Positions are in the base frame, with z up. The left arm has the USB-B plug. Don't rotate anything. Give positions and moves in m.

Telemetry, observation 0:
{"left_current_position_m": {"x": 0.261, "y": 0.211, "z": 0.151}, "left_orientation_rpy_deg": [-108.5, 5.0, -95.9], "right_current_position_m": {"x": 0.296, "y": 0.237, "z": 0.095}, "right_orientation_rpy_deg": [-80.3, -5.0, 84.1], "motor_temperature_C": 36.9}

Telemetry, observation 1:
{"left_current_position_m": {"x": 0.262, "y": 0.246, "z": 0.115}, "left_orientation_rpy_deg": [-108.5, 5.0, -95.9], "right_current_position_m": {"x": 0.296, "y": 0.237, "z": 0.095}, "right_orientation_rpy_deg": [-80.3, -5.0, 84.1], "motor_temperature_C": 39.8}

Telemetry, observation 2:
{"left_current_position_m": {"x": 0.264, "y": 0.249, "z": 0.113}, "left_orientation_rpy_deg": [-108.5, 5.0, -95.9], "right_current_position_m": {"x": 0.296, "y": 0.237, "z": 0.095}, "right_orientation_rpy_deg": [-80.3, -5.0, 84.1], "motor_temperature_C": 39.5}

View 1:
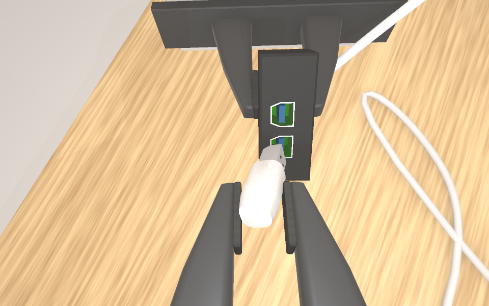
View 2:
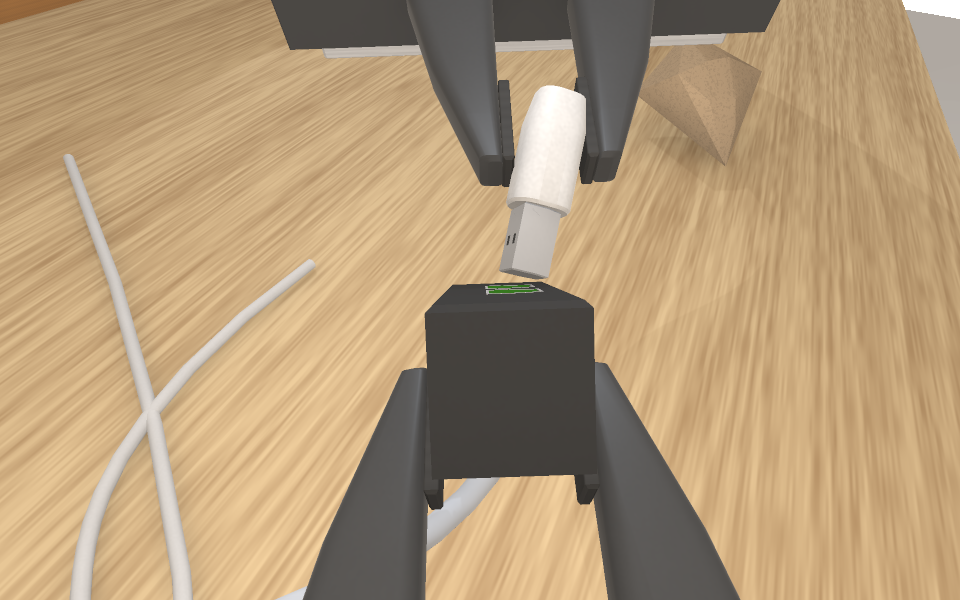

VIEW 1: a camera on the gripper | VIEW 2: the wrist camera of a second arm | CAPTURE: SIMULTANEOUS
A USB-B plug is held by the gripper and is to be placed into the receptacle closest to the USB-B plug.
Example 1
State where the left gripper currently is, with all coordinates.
{"x": 0.264, "y": 0.249, "z": 0.113}
